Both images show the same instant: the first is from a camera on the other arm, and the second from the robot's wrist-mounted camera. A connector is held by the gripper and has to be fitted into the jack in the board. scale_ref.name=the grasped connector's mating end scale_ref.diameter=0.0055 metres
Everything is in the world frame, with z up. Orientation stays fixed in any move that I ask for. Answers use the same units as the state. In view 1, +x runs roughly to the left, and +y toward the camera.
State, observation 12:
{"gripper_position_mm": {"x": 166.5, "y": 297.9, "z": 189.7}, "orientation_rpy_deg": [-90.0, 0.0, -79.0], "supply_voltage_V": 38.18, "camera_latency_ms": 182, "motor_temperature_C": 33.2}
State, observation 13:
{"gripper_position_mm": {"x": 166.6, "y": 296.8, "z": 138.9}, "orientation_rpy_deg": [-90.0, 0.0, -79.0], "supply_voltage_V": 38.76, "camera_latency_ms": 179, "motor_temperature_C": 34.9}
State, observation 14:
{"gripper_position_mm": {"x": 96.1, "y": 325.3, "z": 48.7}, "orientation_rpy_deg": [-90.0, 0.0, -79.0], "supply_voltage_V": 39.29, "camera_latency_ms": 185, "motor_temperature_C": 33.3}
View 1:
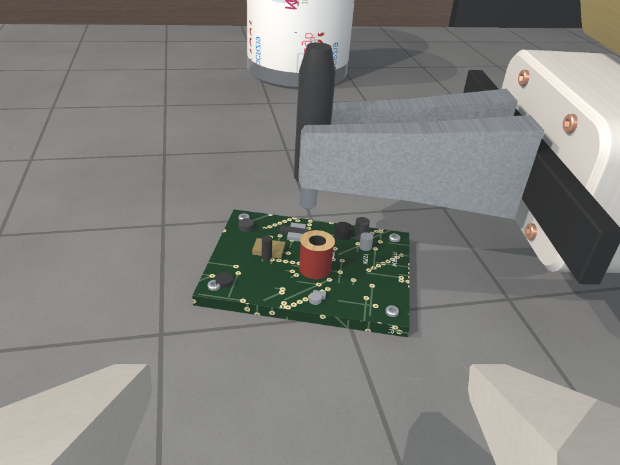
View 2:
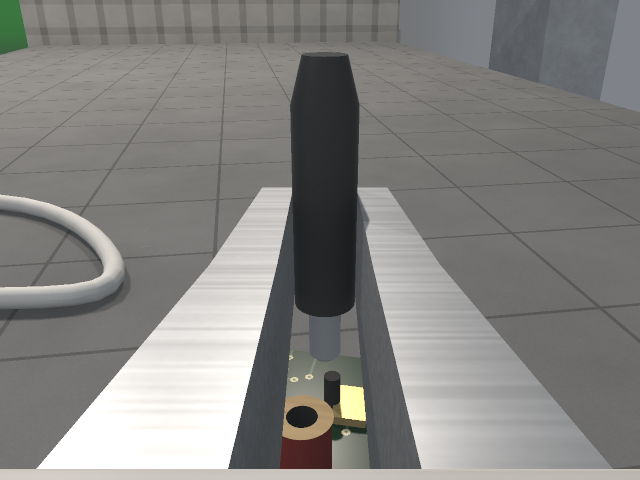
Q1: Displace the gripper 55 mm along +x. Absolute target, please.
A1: {"x": 151.1, "y": 325.3, "z": 48.7}
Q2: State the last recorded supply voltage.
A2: 39.29 V
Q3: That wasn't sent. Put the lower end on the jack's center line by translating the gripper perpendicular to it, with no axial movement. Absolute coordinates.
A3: {"x": 91.7, "y": 328.6, "z": 48.7}
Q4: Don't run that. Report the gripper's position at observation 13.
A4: {"x": 166.6, "y": 296.8, "z": 138.9}
